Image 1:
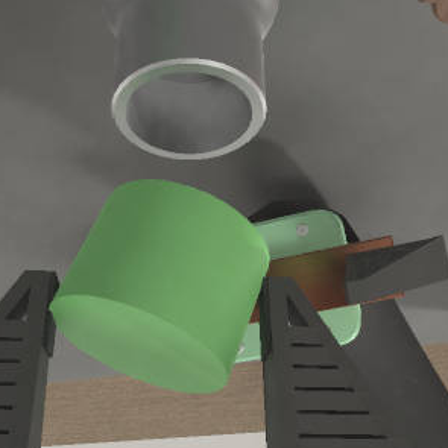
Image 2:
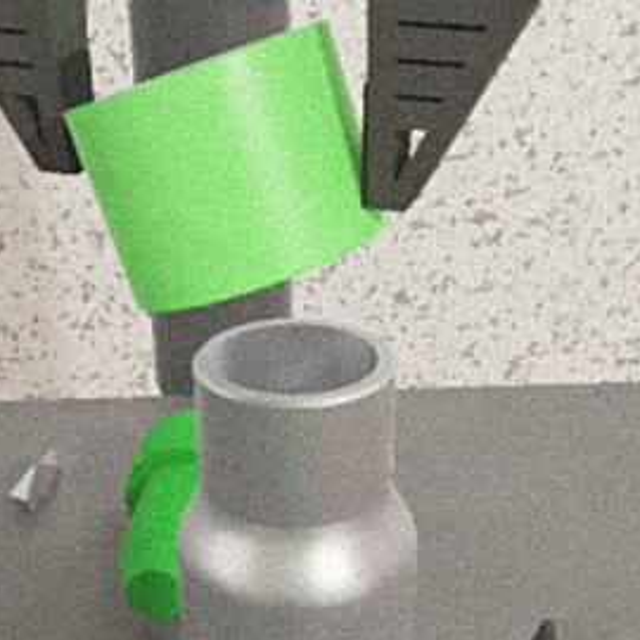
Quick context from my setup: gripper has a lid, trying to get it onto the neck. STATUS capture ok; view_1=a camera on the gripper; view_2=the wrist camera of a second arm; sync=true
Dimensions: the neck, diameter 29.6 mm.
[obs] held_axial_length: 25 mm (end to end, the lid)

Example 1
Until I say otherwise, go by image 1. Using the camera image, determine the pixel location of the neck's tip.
(188, 116)
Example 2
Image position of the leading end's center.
(186, 236)
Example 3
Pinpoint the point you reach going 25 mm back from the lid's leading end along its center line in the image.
(137, 348)
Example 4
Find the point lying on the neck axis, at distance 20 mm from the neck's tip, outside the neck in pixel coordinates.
(188, 206)
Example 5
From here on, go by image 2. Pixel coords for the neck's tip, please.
(294, 357)
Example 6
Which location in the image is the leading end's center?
(261, 263)
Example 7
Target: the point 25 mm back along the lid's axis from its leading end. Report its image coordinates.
(194, 66)
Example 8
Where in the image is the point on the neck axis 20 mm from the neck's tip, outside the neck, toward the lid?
(293, 222)
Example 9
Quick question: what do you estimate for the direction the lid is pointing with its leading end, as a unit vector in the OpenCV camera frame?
[0.32, 0.87, 0.38]
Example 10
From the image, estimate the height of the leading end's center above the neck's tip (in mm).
19 mm
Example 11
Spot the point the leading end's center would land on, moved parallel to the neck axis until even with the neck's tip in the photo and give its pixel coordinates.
(264, 396)
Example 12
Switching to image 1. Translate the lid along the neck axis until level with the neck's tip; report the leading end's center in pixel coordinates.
(187, 156)
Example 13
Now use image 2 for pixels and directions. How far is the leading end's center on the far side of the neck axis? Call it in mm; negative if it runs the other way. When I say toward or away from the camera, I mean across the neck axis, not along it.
-12
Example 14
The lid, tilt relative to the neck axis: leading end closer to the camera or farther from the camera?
closer
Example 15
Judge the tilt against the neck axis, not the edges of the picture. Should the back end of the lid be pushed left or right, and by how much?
Right, 17.7°
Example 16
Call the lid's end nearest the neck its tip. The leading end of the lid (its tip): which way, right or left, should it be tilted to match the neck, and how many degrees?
Left, 17.7°
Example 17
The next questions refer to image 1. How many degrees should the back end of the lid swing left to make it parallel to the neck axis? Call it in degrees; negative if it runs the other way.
-20.2
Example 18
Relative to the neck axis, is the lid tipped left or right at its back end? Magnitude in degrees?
left, 20.2°
